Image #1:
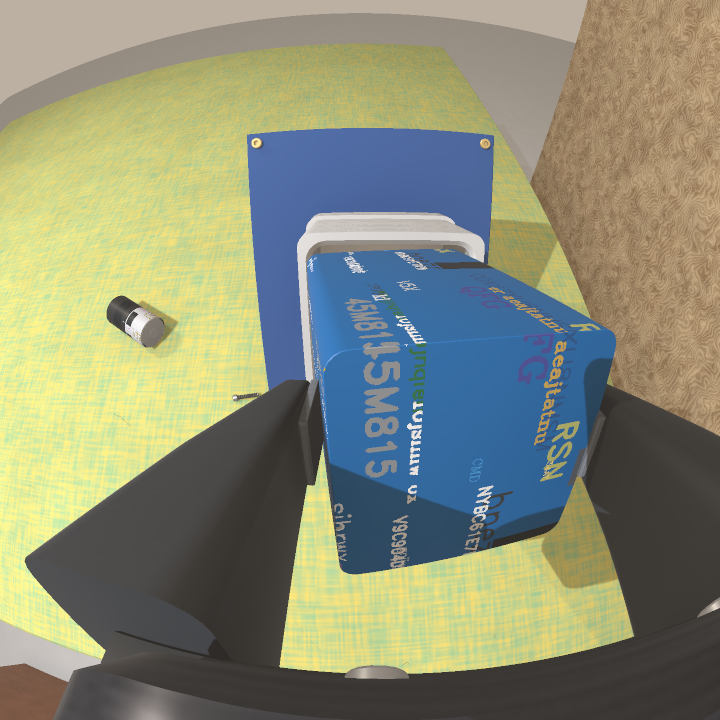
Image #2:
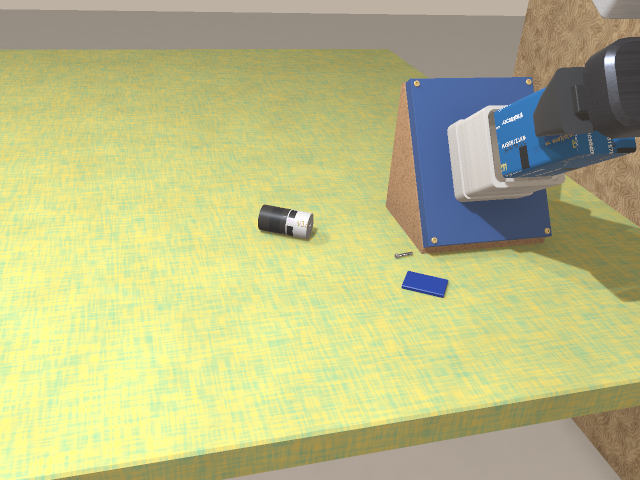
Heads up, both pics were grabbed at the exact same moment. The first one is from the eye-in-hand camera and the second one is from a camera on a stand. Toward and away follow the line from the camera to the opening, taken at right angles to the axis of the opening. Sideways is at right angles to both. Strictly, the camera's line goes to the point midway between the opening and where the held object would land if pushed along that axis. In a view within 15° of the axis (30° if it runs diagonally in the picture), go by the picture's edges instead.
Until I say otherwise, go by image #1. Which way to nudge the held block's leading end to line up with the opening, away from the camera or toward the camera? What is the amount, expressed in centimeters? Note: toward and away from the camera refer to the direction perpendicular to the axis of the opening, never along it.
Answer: away, 0.09 cm

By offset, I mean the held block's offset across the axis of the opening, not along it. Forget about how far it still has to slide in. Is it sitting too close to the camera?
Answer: Yes

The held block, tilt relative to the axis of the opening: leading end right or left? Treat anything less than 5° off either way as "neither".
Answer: left

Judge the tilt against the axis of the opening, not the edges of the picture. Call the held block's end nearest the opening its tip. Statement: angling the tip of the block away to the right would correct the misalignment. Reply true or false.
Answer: true
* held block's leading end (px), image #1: x=387, y=325
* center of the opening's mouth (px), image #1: x=391, y=321
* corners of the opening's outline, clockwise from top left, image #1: x=310, y=246, x=472, y=246, x=459, y=387, x=318, y=390
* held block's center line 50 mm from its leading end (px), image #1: x=425, y=386
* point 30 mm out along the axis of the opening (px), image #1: x=400, y=353
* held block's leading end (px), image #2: x=525, y=143
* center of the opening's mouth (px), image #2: x=525, y=145
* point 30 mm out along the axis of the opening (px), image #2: x=545, y=136
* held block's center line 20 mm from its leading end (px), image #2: x=541, y=137
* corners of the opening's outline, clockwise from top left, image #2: x=489, y=111, x=551, y=109, x=560, y=178, x=497, y=181
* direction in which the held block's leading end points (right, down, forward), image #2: [-0.37, 0.11, 0.92]
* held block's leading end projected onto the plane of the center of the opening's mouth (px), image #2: x=522, y=144
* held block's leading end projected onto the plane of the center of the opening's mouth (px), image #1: x=386, y=321
